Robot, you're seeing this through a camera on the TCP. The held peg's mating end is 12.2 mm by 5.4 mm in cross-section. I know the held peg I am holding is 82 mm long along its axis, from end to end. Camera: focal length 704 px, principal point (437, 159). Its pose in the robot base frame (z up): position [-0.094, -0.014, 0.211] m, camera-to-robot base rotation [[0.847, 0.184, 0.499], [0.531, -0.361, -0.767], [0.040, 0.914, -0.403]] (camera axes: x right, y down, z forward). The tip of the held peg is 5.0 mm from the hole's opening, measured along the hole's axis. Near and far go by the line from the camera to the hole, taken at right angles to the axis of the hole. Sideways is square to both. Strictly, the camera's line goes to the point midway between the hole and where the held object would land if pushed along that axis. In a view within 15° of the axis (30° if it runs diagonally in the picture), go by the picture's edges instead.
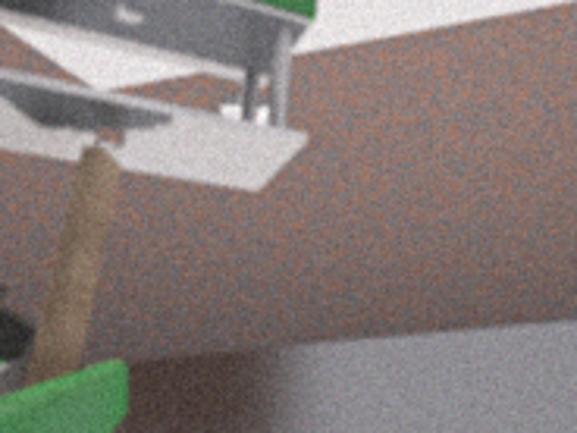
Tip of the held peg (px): (101, 157)
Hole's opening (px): (109, 140)
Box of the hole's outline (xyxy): [93, 129, 124, 151]
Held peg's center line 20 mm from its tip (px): (82, 242)
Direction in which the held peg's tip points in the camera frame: [0.01, -0.91, 0.41]
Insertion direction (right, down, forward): [-0.04, -0.91, 0.40]
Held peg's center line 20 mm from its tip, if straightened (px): (87, 242)
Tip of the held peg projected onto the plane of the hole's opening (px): (105, 137)
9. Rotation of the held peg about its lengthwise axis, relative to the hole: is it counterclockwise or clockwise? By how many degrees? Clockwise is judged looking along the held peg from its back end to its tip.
Counterclockwise, 32°
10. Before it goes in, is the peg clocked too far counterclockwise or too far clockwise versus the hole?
counterclockwise
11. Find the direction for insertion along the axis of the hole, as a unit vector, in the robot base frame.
[0.00, 0.00, -1.00]
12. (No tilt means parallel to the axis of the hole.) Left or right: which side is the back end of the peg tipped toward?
Left
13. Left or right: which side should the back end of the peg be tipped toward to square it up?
Right
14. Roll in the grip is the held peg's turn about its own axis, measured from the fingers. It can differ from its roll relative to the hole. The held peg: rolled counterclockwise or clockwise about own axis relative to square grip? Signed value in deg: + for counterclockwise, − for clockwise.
0
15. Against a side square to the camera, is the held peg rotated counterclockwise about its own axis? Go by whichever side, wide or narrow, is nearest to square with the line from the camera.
Yes
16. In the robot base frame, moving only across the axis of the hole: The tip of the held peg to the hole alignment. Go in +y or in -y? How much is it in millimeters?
-y, 1.6 mm
